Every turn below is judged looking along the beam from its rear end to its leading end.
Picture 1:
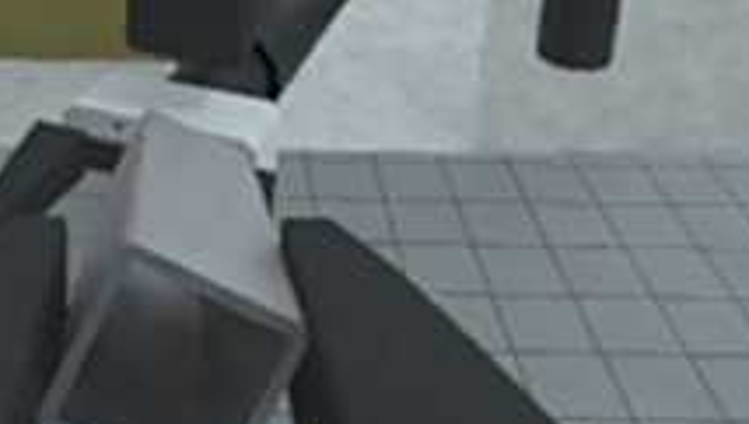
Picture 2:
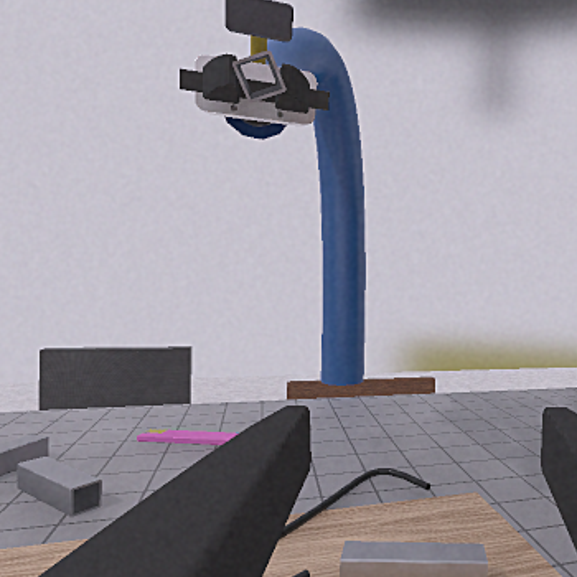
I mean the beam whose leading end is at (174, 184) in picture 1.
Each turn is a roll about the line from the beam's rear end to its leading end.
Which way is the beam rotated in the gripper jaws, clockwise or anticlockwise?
clockwise
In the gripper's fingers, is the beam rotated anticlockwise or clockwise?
clockwise
